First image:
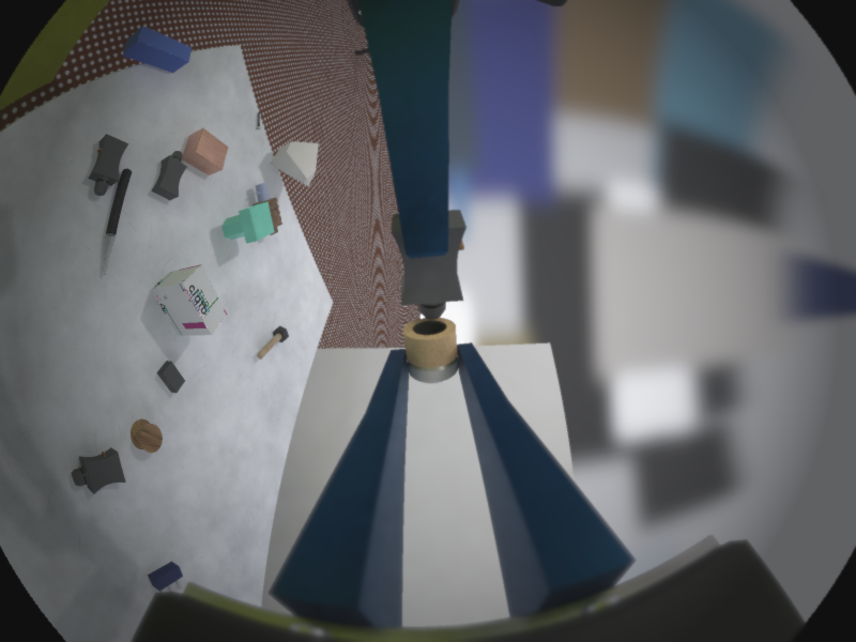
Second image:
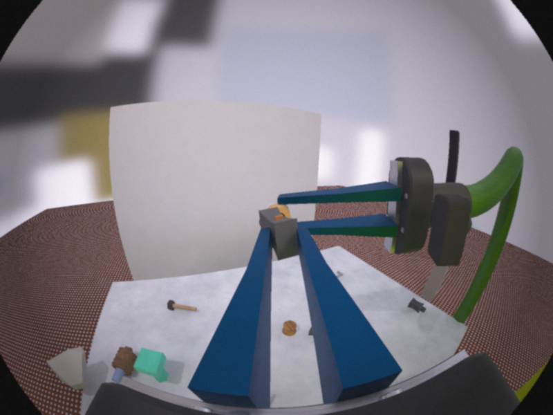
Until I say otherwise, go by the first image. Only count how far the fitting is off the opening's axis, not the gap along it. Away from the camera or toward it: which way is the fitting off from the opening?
away
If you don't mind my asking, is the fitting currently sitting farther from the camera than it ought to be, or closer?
farther
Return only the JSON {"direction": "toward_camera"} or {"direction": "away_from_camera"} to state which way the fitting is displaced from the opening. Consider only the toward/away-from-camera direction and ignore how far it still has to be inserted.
{"direction": "away_from_camera"}
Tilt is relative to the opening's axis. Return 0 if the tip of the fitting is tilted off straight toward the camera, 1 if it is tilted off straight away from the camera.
1
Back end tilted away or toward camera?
toward
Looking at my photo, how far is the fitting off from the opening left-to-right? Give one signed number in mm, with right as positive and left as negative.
+2.0 mm
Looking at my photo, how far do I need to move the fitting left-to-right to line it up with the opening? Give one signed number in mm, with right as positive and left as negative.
-2.0 mm
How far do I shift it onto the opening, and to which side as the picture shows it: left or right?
2.0 mm to the left
